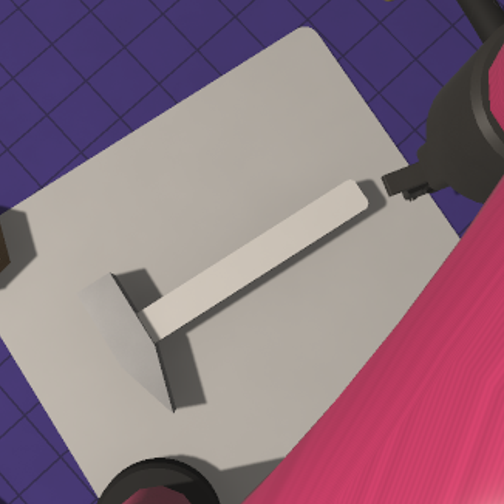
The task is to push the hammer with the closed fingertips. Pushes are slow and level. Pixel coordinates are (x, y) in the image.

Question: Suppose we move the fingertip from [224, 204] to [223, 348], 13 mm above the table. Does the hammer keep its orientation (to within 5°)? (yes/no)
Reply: no
